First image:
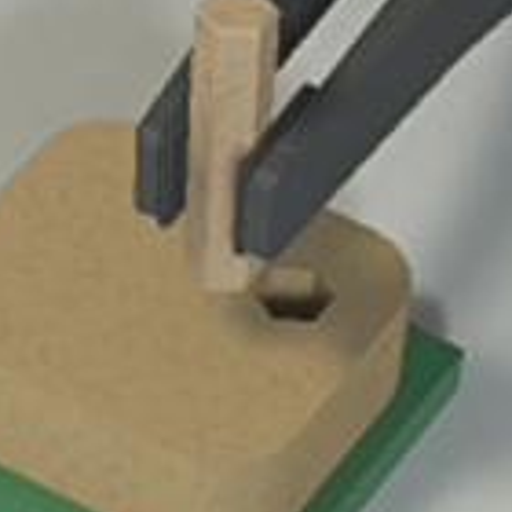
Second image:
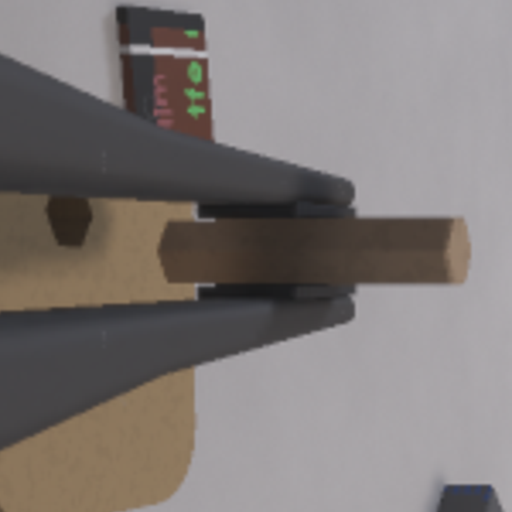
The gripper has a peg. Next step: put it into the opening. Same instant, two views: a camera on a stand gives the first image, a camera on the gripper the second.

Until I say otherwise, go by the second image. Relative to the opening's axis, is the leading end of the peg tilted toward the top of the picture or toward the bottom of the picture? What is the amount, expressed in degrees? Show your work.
Leading end at (174, 251)
30 mm back along its center line: (395, 250)
If it were straight, that would be at (395, 239)
The difference has a component of 11.1 px toward the bottom of the picture
At about 8.57 px/mm, that's 11.1 / 8.57 = 1.3 mm
Its tail end leans asin(1.3 / 30) = 2° that way, so its leading end points toward the top of the picture
Answer: 2° up
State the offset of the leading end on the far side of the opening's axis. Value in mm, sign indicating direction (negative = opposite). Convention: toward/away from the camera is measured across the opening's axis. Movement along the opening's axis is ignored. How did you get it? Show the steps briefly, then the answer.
The second image: leading end at (174, 251), opening at (69, 212)
The first image: leading end at (223, 268), opening at (293, 294)
Let g be the gap along the axis, d the offset away from the second image's camera, and s the offset downward in the second image
s ≈ 5.6 mm
In the second image it looks 12.3 mm out along the axis: 0.81 g + 0.59 d - 0.01 s = 12.3
In the first image it looks 2.0 mm out along the axis: 0.71 g - 0.66 d + 0.24 s = 2.0
Solving: g = 9.0 mm, d = 8.6 mm
Answer: 8.6
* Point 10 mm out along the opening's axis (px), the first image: (301, 232)
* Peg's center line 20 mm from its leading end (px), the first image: (230, 135)
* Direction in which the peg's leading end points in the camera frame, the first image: [-0.01, 0.72, 0.69]
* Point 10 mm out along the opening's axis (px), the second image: (139, 207)
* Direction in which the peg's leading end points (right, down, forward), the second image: [-0.92, 0.01, 0.38]
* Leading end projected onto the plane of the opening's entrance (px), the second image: (113, 254)
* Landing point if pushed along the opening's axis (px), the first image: (217, 325)
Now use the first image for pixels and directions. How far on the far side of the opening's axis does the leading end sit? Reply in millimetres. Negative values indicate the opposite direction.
-6.2
